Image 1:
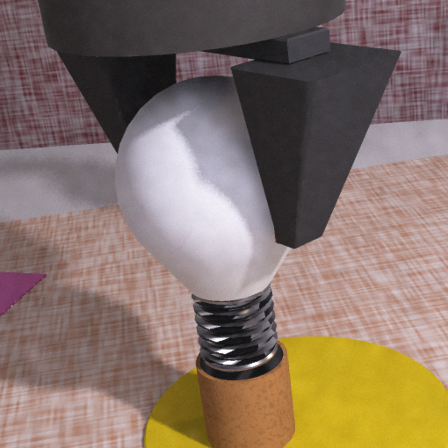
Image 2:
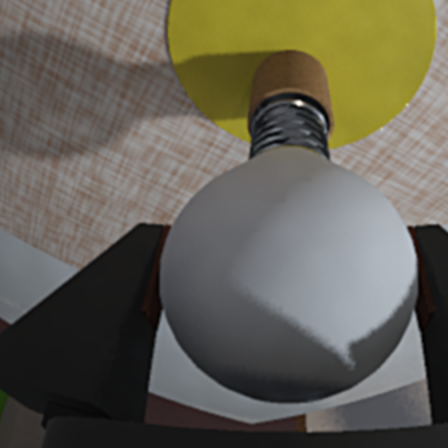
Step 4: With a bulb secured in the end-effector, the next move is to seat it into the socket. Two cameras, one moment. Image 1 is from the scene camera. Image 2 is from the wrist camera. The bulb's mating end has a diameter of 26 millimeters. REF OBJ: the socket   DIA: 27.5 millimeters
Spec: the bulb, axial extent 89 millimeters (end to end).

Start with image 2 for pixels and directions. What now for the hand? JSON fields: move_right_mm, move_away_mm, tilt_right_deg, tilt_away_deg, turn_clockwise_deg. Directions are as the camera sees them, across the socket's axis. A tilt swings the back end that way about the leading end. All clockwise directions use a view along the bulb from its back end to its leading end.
{"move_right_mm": 0.4, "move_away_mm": -0.1, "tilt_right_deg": 0, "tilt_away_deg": 0, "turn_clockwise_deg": 0}
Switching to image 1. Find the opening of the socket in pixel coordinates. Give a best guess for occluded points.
[241, 357]
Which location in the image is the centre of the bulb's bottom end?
[239, 352]
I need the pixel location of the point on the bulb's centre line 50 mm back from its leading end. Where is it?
[220, 210]
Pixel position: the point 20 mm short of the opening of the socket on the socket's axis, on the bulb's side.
[234, 303]
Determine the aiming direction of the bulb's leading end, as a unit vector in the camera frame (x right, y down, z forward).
[0.10, 0.88, 0.46]
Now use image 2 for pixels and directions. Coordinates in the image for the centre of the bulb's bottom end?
[289, 129]
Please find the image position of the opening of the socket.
[290, 125]
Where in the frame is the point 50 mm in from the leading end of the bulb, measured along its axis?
[288, 246]
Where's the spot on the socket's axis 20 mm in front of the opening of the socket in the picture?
[290, 163]
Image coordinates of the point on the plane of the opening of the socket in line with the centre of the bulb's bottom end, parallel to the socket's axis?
[289, 126]
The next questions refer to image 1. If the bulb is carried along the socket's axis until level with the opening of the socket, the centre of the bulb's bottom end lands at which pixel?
[240, 357]
